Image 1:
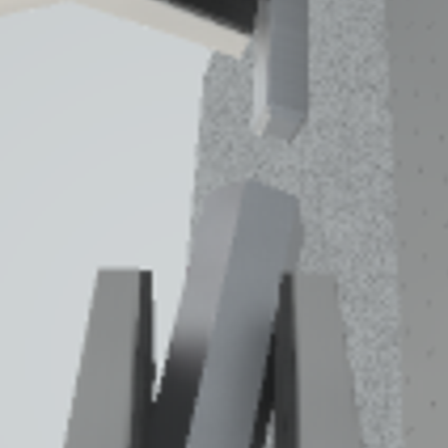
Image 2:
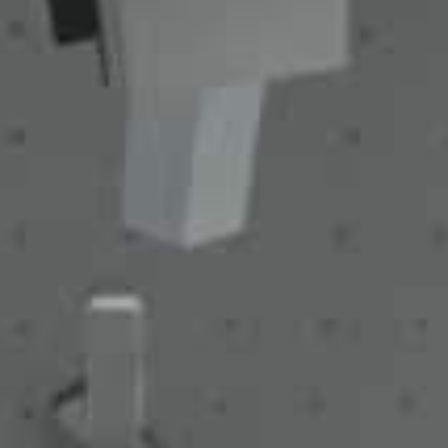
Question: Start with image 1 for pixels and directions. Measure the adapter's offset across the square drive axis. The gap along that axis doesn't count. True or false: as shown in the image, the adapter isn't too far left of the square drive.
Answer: False
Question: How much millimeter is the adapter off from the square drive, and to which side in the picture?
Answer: 3.0 mm to the left
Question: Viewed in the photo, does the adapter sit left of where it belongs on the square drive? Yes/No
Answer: Yes
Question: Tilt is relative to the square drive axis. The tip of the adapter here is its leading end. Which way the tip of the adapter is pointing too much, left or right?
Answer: It points too much to the right.
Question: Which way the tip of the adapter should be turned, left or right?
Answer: It should be turned to the left.
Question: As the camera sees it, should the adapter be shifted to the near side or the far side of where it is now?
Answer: the near side
